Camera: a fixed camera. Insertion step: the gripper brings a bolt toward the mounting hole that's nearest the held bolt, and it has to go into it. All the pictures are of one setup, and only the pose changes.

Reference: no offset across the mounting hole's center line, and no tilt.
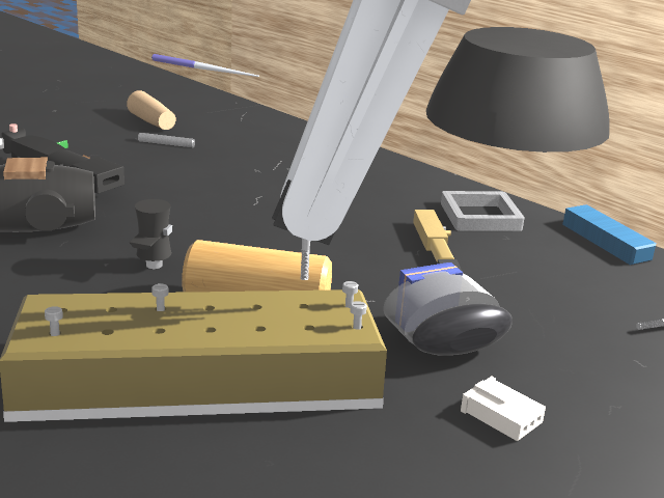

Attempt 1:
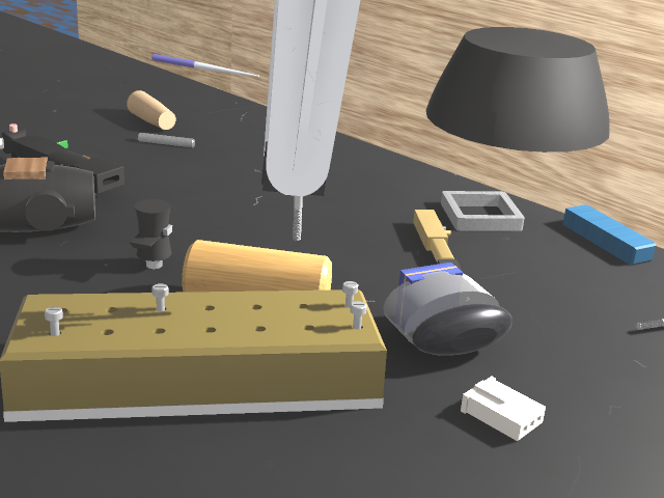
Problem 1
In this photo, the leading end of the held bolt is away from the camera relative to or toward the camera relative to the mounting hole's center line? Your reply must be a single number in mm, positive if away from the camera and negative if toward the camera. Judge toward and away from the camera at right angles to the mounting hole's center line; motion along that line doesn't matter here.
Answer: +0.2
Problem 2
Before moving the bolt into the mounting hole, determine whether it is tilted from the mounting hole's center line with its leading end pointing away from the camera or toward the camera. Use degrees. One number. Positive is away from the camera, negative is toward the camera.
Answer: -0.7
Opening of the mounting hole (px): [303, 306]

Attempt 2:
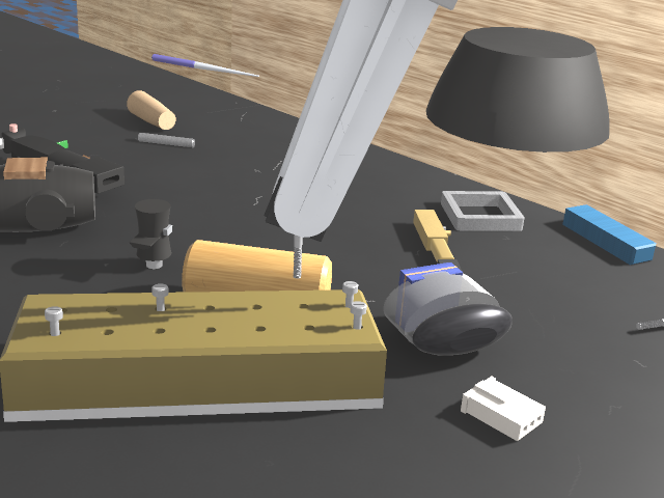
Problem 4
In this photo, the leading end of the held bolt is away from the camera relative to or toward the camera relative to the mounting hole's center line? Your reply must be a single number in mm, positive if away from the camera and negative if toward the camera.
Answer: 0.0
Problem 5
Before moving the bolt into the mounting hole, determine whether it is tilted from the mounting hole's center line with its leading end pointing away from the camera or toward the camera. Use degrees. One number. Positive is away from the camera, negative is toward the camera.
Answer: -4.9
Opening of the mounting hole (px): [303, 306]
